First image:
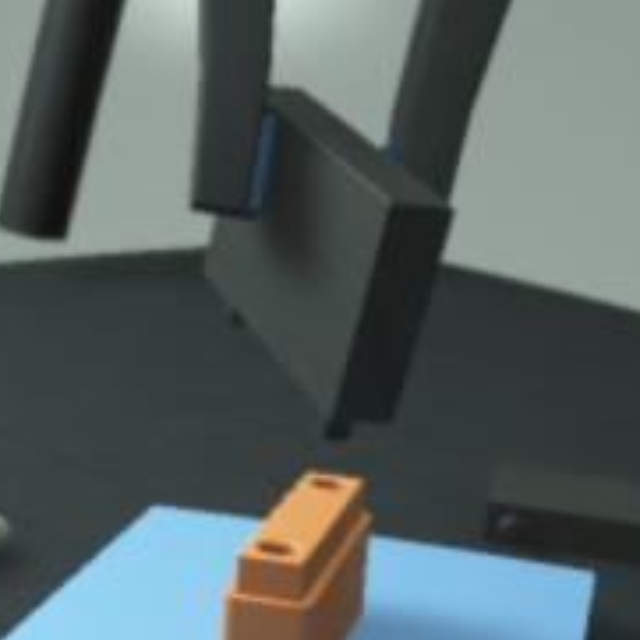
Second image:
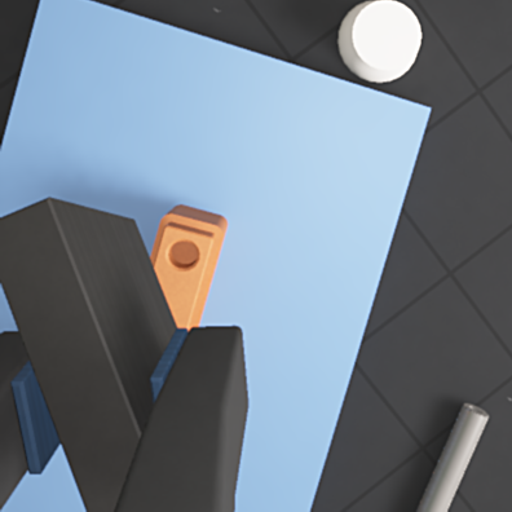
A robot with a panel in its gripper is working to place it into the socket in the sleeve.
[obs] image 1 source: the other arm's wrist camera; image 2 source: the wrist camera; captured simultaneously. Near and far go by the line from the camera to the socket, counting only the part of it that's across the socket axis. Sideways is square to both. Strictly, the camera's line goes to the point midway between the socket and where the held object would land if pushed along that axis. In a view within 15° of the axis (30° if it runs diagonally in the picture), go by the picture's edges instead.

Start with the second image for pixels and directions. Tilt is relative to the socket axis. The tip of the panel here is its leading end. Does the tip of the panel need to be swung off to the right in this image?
No.
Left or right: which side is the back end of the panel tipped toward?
Left
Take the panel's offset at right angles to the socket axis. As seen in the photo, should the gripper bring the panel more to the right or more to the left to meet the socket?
It should bring it more to the left.
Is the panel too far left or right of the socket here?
right
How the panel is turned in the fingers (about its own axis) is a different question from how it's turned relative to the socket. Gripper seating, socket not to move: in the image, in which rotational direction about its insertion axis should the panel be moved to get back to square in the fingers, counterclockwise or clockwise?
Clockwise
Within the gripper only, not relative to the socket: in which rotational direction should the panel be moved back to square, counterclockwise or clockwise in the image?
Clockwise
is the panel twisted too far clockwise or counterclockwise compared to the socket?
counterclockwise
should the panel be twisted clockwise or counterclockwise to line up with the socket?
clockwise
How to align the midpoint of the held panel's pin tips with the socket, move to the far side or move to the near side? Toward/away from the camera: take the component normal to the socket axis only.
Far side
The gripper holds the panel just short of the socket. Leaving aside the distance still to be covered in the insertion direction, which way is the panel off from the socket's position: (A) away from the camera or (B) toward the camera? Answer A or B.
B
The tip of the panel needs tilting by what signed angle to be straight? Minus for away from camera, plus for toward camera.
+8°
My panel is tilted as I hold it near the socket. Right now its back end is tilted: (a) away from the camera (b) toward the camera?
b
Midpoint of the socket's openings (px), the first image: (305, 513)
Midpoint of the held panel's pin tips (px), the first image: (282, 374)
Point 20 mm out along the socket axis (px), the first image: (312, 413)
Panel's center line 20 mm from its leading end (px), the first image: (307, 278)
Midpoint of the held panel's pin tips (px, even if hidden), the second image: (169, 355)
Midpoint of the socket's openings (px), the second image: (159, 337)
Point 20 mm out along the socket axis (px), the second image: (146, 362)
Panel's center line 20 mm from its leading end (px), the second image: (137, 364)
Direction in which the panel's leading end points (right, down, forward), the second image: [-0.01, 0.12, 0.99]
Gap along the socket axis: 28.2 mm
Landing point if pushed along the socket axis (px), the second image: (184, 321)
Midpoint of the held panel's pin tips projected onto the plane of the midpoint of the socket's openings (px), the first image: (274, 517)
